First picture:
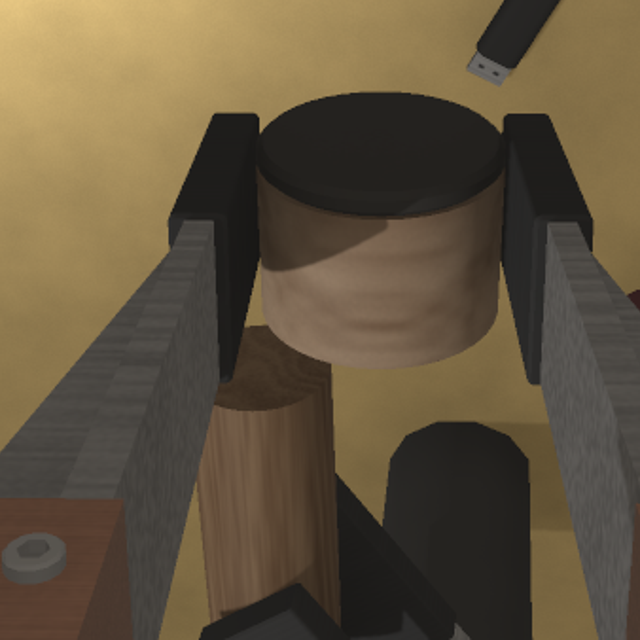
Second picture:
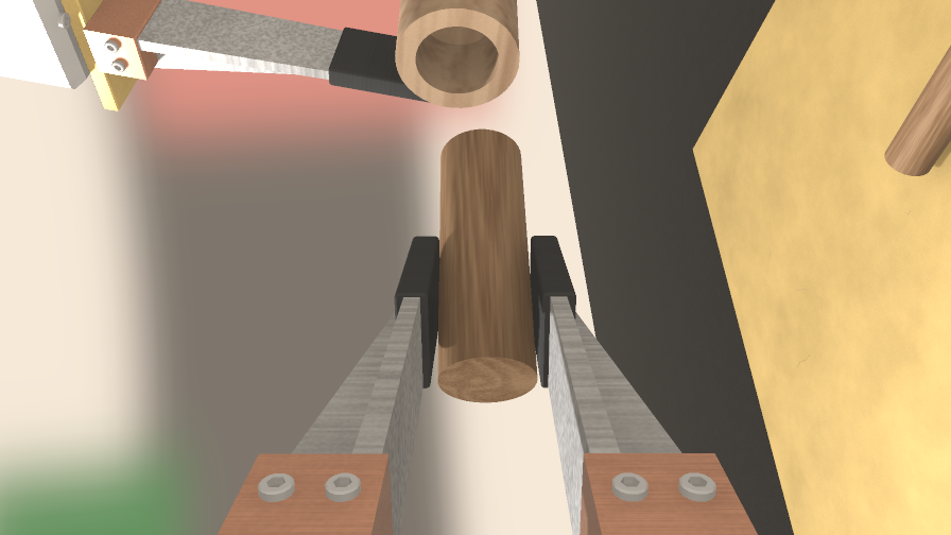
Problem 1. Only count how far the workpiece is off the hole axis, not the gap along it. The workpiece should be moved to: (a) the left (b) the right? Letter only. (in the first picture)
b
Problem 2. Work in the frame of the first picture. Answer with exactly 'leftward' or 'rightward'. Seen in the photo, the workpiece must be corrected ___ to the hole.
rightward
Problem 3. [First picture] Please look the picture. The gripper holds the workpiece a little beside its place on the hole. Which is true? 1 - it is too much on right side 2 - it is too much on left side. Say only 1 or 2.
2
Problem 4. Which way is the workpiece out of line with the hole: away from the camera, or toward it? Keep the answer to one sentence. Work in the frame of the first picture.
It is out of line away from the camera.
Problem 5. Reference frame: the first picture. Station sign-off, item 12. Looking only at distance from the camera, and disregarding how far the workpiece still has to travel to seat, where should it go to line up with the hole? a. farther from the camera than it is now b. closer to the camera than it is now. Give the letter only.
b
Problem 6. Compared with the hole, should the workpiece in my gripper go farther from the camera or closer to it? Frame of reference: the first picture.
It should go closer to the camera.
